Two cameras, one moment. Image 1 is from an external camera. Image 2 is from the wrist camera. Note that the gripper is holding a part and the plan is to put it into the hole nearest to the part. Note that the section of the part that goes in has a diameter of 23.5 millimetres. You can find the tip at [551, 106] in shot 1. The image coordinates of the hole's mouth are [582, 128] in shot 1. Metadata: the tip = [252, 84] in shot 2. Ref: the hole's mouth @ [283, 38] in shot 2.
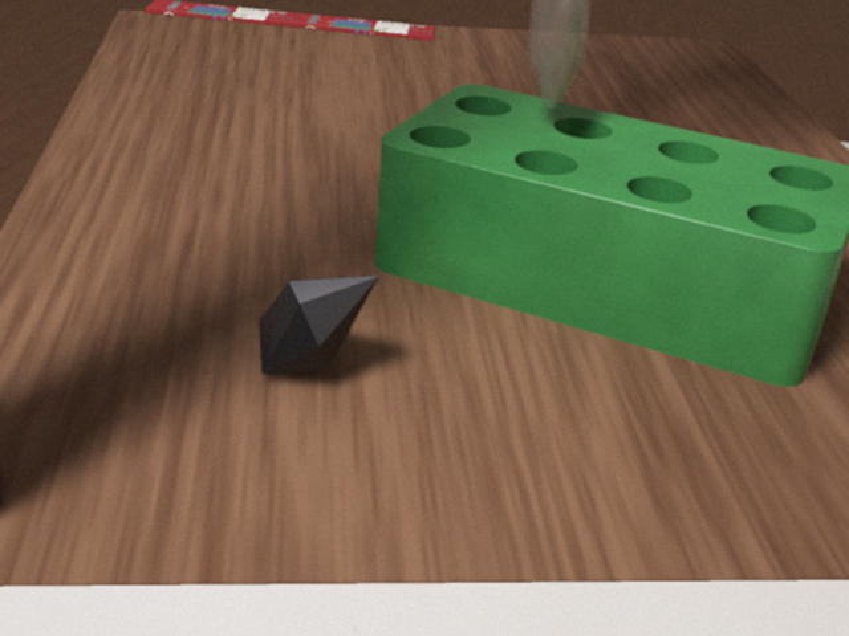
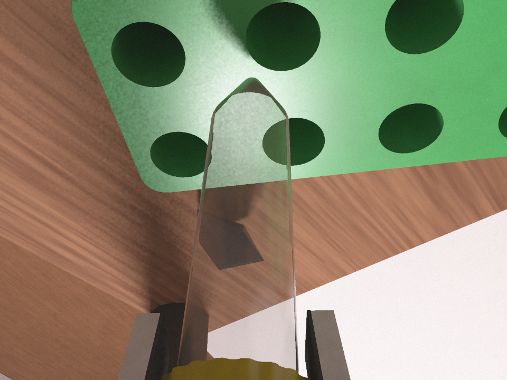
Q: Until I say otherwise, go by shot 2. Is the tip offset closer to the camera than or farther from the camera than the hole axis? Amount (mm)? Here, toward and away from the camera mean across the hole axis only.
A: 10 mm farther

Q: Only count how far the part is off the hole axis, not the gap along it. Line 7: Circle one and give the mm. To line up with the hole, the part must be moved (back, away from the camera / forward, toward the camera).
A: Forward, toward the camera, 10 mm

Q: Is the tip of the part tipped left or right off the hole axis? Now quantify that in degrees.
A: 2 deg right
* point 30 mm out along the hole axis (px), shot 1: [593, 58]
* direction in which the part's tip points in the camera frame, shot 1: [-0.04, 0.88, 0.48]
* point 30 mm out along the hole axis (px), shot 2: [289, 91]
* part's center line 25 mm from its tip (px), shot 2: [249, 133]
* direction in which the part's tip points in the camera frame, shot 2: [0.03, -0.72, 0.69]
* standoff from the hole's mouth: 10 mm
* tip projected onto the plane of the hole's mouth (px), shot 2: [251, 68]
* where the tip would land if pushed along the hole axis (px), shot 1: [548, 129]
